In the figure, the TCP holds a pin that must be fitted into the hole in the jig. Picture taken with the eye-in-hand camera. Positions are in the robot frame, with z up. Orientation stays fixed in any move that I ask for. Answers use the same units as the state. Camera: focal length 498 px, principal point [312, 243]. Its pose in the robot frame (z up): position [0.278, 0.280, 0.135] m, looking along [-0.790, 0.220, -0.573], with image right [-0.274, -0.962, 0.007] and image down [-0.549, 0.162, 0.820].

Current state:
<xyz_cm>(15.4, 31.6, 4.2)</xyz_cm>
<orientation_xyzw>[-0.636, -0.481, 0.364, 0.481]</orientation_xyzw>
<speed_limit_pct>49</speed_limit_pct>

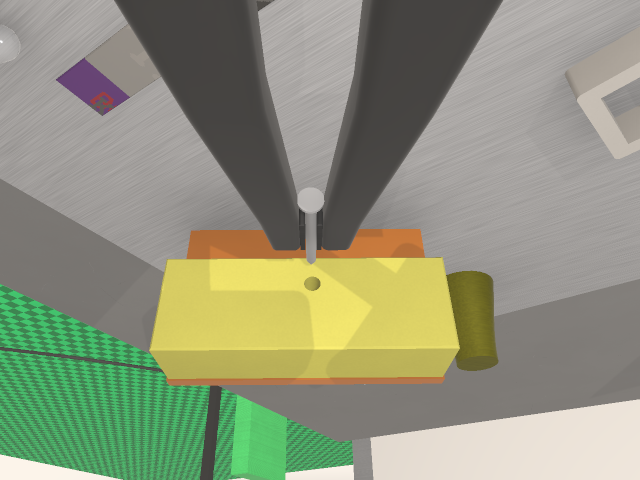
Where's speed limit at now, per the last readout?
49%
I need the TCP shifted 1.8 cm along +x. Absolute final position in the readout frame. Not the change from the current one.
(17.2, 31.6, 4.2)
